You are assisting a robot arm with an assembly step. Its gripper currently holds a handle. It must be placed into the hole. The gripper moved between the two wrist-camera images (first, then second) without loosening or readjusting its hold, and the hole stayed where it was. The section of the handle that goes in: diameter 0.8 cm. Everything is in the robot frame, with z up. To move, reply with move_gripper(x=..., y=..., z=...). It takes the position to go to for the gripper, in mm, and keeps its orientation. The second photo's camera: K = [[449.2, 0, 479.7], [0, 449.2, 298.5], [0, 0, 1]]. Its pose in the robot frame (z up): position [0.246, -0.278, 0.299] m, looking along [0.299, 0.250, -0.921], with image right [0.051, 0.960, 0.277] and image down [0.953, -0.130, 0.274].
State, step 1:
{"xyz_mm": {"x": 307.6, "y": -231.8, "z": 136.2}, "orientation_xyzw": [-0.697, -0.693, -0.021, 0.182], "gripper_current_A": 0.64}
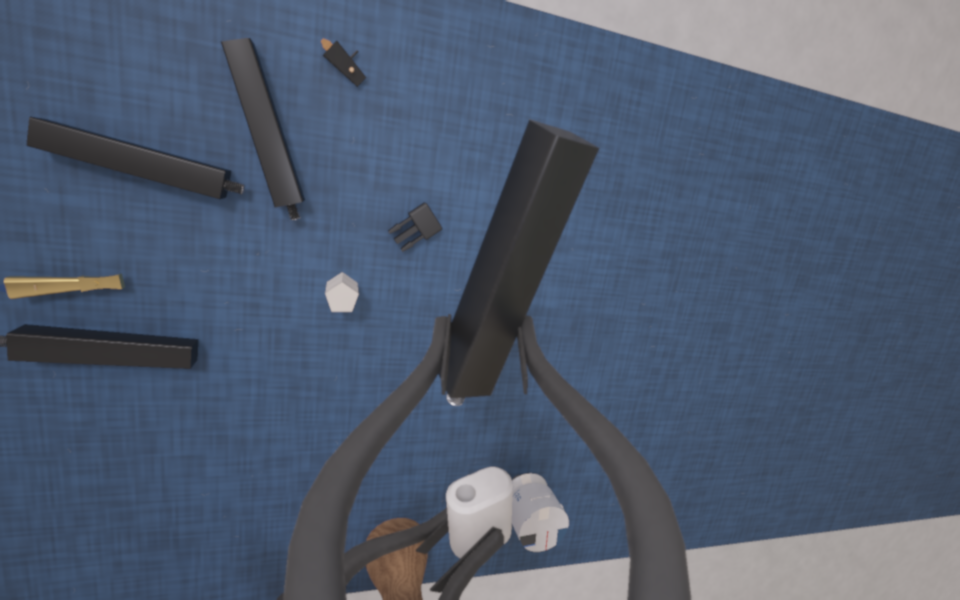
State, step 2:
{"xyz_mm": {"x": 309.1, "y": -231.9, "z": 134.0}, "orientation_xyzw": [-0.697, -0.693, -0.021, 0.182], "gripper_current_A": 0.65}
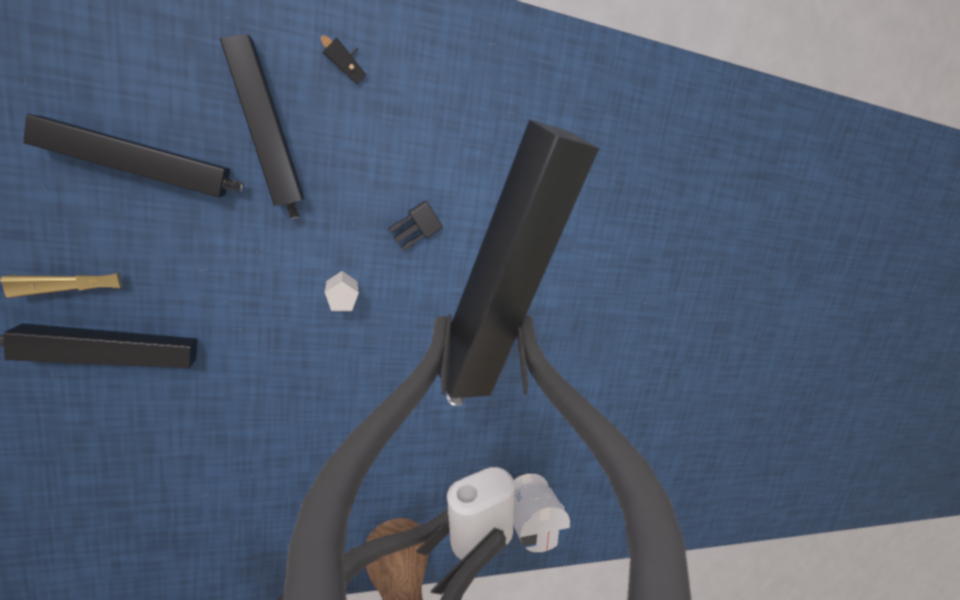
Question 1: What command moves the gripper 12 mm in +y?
move_gripper(x=309.1, y=-219.9, z=134.0)
